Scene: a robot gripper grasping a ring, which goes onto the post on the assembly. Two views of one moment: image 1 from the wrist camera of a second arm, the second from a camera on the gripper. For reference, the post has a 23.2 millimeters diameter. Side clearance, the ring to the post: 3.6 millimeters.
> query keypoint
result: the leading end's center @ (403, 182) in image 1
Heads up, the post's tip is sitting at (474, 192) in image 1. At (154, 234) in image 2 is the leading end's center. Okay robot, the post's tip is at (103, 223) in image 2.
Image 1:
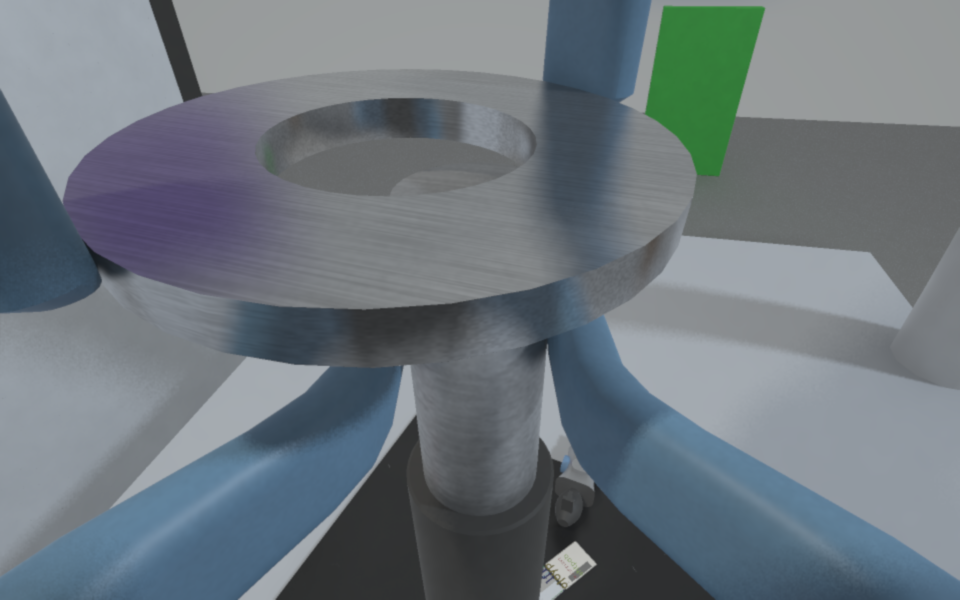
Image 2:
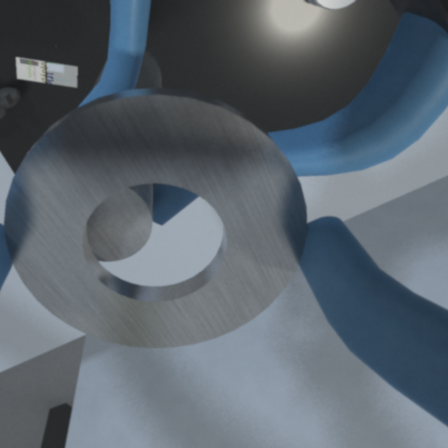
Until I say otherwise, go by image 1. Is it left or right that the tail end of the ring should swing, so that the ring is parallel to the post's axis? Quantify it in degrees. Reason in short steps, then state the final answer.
Leading end at (403, 182)
10 mm back along its center line: (396, 92)
If it were straight, that would be at (393, 92)
The difference has a component of 2.8 px right
At about 9.53 px/mm, that's 2.8 / 9.53 = 0.3 mm
Its tail end leans asin(0.3 / 10) = 2° that way, so its leading end points left
So: 2 deg left

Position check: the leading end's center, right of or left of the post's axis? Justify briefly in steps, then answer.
Leading end at (403, 182), post at (474, 192)
Gap along the axis ≈ 5.1 mm
Pushed straight on, it lands at (407, 222)
Its miss has a component of 68.2 px left
Scale that way ≈ 7.68 px/mm
Offset = 68.2 / 7.68 = 8.9 mm
So: left

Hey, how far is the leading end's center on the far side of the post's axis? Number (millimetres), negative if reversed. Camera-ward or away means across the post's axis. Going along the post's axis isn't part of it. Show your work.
Image 1: leading end at (403, 182), post at (474, 192)
Image 2: leading end at (154, 234), post at (103, 223)
Let g be the gap along the axis, d the offset away from image 1's camera, and s the offset to the right in image 1
s ≈ -8.9 mm
In image 1 it looks 1.3 mm out along the axis: 0.92 g + 0.39 d + 0.03 s = 1.3
In image 2 it looks 0.1 mm out along the axis: 0.58 g + 0.73 d - 0.36 s = 0.1
Solving: g = 5.3 mm, d = -8.5 mm
So: -8.5

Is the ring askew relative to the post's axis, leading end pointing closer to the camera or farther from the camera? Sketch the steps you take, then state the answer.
If it were straight, the ring would be seen about 68° from end-on
It's seen about 66° from end-on
Its tail end leans 68 - 66 = 2° closer to the camera, so its leading end points farther from the camera
So: farther
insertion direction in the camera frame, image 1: [0.02, 0.81, 0.59]
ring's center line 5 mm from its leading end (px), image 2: (154, 247)
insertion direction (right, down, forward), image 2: [0.02, -0.59, 0.81]
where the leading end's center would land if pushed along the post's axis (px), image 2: (154, 221)
